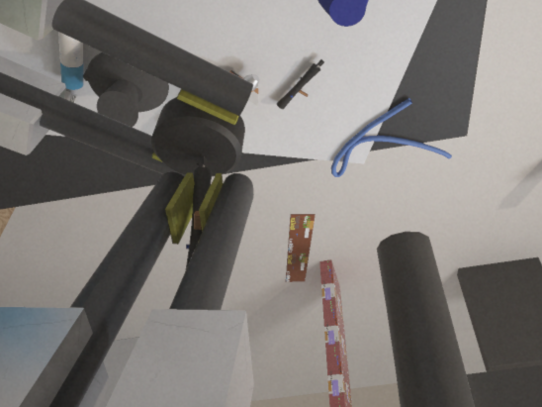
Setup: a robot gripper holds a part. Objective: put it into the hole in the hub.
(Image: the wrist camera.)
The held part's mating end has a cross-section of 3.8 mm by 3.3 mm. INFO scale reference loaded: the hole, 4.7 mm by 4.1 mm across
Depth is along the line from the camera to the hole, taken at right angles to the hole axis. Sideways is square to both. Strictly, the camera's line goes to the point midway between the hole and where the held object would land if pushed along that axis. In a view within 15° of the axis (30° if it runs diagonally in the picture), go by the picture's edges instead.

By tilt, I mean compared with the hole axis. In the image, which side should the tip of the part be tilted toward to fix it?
Right

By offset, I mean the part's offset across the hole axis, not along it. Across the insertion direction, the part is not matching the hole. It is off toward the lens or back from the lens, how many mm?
Toward the lens, 4.5 mm.

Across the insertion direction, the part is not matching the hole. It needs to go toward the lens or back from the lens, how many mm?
Back from the lens, 4.5 mm.
